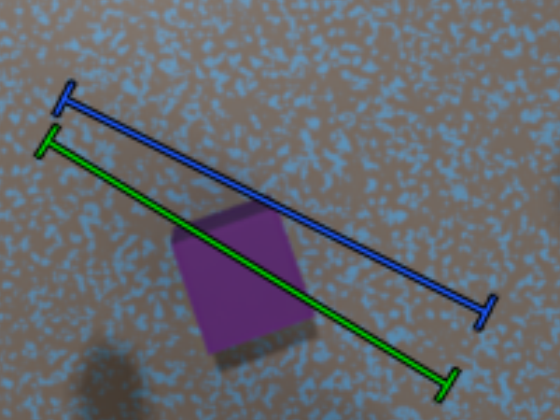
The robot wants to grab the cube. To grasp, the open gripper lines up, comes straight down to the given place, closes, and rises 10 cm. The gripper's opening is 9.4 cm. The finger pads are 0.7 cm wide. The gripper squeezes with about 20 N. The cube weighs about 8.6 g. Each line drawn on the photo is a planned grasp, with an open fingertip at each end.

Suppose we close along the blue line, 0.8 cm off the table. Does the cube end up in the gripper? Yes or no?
No
